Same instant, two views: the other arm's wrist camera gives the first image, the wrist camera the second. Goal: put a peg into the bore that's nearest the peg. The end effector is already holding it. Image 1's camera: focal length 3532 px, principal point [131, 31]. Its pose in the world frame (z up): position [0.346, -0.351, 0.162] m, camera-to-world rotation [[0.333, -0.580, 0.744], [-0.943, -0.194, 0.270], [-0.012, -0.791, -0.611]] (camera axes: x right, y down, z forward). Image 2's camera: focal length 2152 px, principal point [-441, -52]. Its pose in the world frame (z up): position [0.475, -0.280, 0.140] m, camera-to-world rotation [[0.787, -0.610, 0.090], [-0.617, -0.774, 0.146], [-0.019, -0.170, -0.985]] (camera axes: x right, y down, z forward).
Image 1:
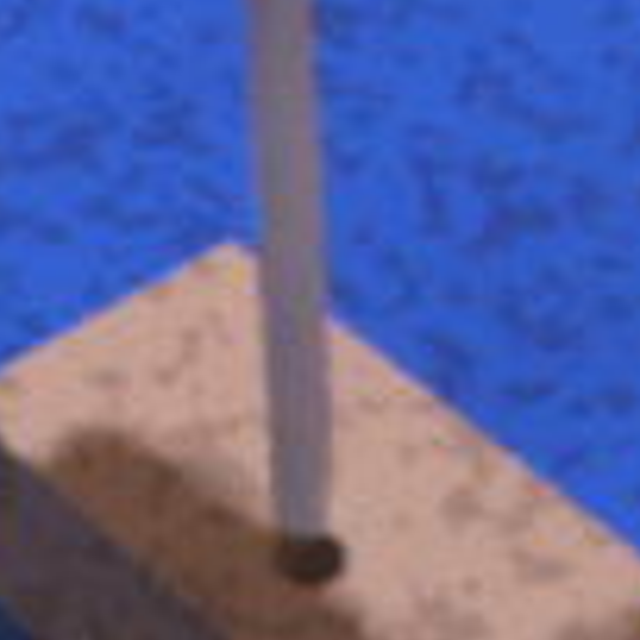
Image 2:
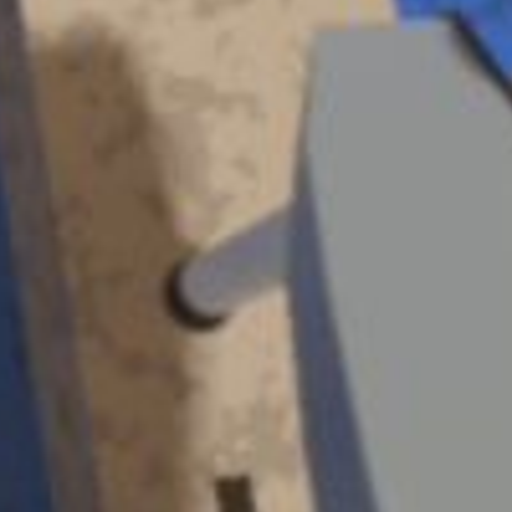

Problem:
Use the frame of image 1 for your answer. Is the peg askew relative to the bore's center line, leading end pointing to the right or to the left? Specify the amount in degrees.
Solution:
right, 4°
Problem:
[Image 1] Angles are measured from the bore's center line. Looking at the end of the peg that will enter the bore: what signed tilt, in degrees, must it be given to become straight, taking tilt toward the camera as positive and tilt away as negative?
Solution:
-7°
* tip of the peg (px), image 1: [305, 517]
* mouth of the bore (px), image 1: [310, 557]
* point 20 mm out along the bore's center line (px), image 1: [316, 342]
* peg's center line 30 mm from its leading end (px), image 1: [283, 149]
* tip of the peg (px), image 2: [212, 284]
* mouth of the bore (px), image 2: [200, 294]
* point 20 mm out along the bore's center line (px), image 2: [288, 291]
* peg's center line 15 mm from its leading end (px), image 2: [280, 248]
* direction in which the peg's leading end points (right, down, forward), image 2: [0.01, 0.30, 0.95]
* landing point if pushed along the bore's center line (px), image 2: [199, 285]
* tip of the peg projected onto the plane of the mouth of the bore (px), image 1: [304, 551]
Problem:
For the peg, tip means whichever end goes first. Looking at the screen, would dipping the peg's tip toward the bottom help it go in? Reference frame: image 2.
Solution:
No
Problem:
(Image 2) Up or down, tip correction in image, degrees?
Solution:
Up 8°
